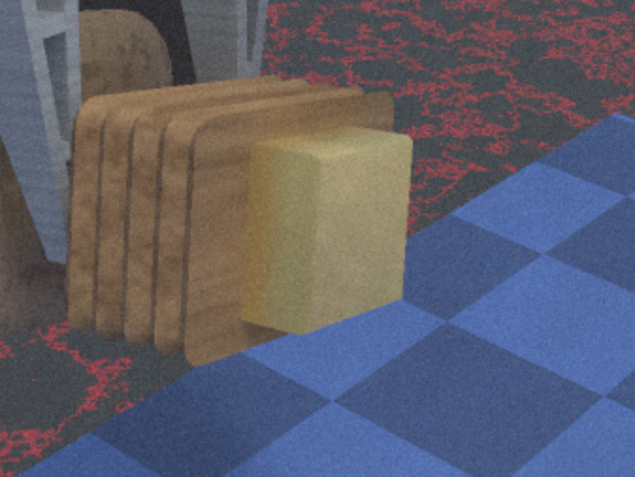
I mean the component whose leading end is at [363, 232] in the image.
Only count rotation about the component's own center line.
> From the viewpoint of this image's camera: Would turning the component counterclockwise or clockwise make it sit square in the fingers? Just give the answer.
Counterclockwise
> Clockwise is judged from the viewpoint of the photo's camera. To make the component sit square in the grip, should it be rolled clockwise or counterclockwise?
Counterclockwise
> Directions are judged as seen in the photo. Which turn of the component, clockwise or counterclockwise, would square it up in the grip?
Counterclockwise
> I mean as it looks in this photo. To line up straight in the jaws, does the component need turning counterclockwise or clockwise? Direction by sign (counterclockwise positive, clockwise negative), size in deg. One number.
11.8
